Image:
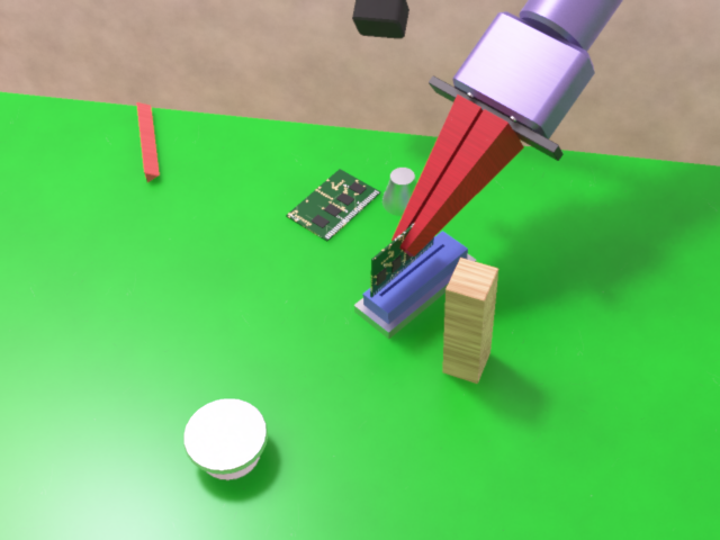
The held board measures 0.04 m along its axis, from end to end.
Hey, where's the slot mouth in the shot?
(412, 269)

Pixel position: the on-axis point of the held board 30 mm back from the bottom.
(404, 241)

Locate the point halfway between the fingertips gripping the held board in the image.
(401, 250)

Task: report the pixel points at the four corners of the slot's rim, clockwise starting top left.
(379, 294), (442, 244), (445, 245), (381, 296)

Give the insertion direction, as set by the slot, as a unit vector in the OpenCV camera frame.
[0.04, 0.64, 0.77]

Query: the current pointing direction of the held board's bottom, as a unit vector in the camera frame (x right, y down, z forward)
[-0.01, 0.60, 0.80]

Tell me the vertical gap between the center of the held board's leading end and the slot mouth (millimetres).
9.7 mm

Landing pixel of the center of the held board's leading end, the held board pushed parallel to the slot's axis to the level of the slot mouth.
(402, 279)

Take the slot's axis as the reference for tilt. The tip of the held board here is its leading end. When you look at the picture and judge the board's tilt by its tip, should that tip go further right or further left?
The tip should go further right.

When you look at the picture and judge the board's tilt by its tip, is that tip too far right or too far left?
The tip is too far left.

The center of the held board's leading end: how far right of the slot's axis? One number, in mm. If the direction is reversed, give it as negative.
-6.8

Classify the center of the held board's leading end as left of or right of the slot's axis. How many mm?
Left, 6.8 mm

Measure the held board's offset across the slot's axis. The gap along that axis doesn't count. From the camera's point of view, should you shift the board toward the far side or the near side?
The far side

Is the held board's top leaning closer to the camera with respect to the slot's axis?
Yes

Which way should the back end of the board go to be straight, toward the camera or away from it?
Away from the camera, by 3°.
